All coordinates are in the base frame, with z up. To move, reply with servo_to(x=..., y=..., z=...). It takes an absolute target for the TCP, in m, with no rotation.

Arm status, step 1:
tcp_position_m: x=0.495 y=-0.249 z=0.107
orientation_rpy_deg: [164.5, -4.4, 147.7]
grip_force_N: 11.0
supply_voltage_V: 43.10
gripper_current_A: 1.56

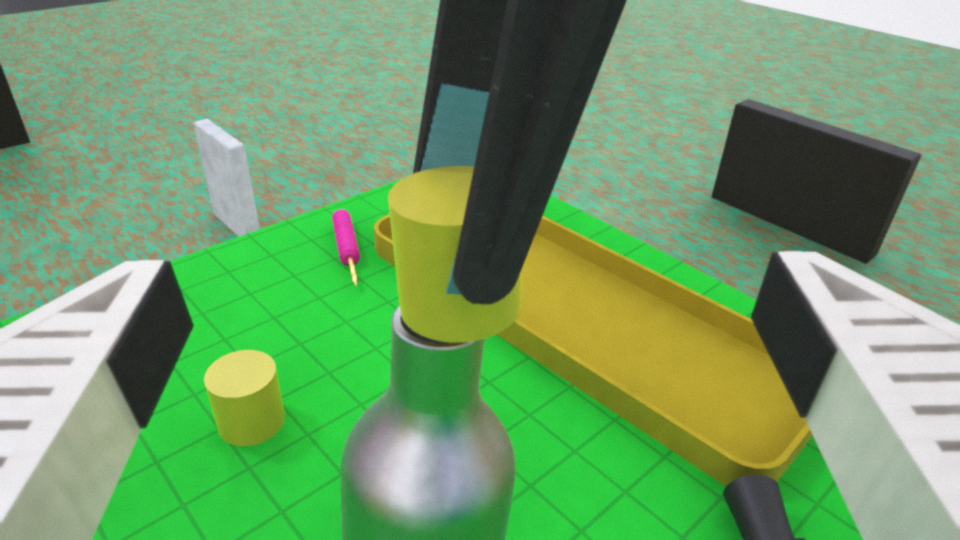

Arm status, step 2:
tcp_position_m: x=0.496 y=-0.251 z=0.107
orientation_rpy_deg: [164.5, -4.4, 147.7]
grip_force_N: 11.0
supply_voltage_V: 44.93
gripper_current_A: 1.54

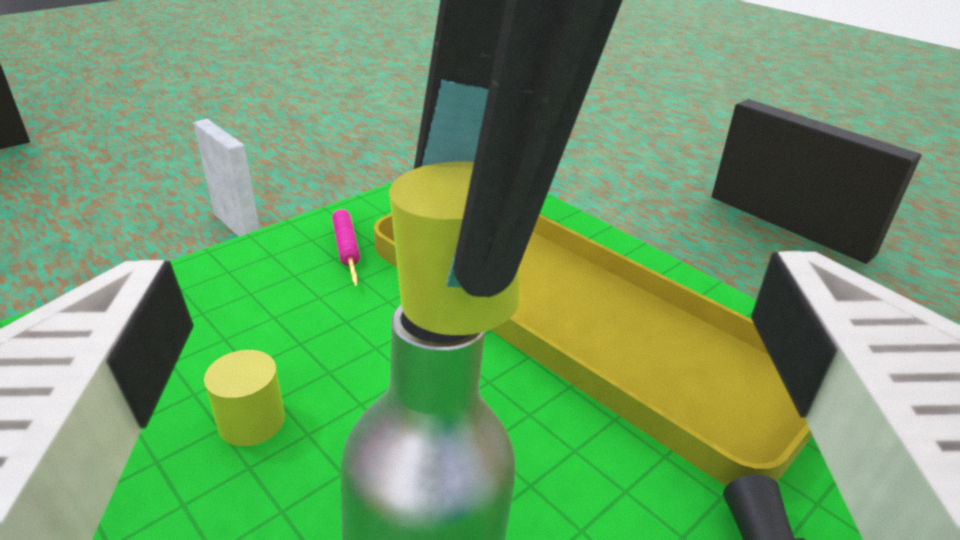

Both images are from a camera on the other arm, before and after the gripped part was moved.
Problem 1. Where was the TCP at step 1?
x=0.495 y=-0.249 z=0.107
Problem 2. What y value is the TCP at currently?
-0.251 m
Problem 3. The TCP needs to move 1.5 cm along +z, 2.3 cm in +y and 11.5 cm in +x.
servo_to(x=0.611, y=-0.228, z=0.122)
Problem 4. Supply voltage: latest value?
44.93 V
